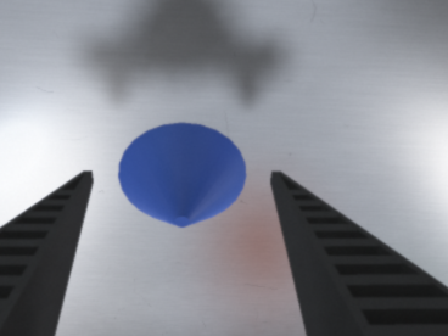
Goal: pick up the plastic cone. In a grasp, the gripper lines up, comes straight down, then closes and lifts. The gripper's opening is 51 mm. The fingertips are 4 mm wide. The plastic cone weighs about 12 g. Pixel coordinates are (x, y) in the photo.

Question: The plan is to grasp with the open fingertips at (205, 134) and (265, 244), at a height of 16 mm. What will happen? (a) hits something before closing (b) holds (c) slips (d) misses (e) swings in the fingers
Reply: d
